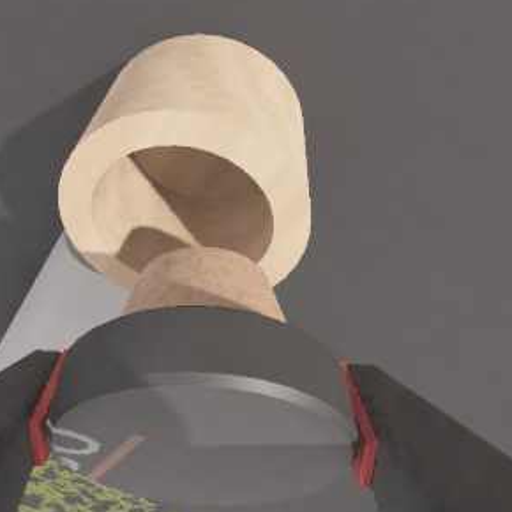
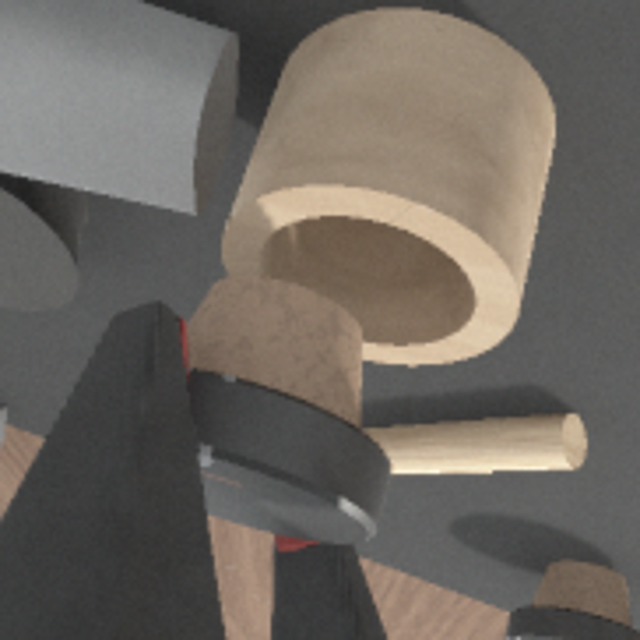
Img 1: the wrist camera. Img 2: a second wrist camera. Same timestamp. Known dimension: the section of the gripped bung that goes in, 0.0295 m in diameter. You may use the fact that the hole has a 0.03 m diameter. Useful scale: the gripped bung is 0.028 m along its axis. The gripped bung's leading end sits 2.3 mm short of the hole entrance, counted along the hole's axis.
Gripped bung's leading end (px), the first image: [203, 291]
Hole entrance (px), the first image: [180, 224]
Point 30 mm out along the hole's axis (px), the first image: [140, 393]
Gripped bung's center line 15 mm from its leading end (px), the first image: [201, 370]
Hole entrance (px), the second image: [364, 286]
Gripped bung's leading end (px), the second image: [285, 316]
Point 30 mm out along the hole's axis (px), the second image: [306, 488]
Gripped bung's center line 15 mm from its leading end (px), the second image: [255, 411]
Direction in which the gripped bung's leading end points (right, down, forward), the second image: [0.29, -0.92, 0.27]
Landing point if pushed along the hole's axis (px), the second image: [289, 303]
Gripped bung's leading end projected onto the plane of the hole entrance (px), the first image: [204, 282]
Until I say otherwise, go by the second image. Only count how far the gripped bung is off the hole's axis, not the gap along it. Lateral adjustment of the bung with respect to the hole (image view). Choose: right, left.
Right
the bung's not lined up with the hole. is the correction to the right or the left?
to the right
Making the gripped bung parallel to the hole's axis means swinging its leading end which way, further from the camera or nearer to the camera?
Further
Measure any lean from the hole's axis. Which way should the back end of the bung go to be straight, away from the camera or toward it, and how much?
Toward the camera, 6 degrees.
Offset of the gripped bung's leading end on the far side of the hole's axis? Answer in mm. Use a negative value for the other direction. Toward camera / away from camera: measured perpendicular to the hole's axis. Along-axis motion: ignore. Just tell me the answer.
10
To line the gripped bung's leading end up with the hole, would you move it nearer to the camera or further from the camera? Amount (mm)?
10 mm nearer
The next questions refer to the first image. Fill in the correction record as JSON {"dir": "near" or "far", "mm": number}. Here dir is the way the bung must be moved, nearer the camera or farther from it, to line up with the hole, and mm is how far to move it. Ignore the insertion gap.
{"dir": "near", "mm": 12}
